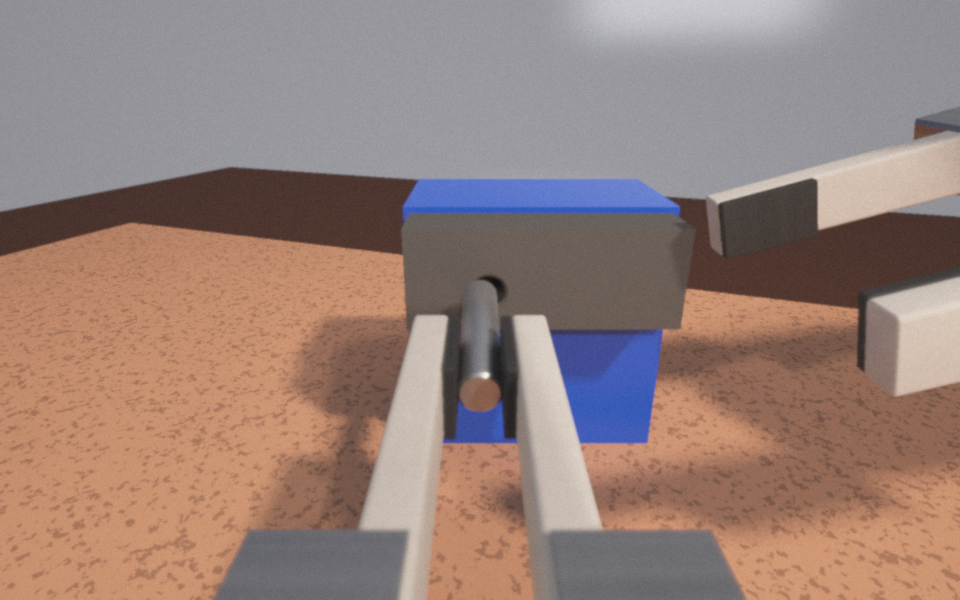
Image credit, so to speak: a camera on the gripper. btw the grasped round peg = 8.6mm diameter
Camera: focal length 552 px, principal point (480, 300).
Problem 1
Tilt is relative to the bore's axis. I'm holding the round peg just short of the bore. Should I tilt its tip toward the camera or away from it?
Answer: Away from the camera.
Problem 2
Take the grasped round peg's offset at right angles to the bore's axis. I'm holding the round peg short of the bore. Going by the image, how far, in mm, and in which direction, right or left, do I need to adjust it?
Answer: 2.3 mm, right
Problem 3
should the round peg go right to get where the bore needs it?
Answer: yes
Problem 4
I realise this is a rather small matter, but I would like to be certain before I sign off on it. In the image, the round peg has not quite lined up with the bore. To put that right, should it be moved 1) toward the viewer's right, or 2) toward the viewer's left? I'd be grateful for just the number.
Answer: 1
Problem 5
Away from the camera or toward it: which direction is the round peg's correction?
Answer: Away from the camera.
